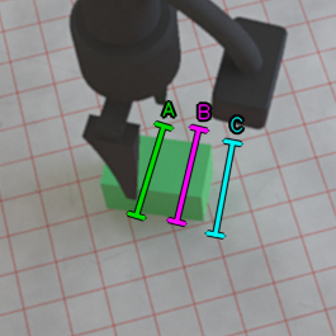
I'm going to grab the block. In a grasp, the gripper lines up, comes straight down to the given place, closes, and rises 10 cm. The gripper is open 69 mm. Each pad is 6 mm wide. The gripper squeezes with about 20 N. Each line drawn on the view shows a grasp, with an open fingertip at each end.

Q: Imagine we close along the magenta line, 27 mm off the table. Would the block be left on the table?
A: No.
